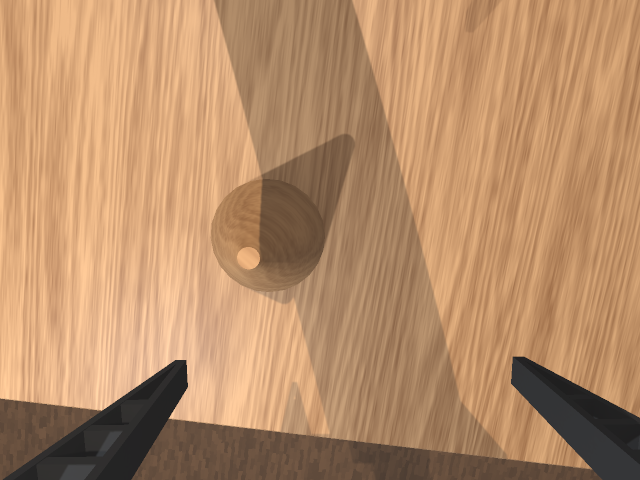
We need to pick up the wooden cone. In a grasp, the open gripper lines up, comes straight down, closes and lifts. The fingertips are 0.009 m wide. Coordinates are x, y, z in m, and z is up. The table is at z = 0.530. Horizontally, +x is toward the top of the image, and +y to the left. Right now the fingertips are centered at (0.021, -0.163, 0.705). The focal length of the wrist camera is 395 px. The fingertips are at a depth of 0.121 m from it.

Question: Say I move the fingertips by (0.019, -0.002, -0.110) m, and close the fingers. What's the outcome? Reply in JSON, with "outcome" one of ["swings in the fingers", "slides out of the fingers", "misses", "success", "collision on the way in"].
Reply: {"outcome": "collision on the way in"}
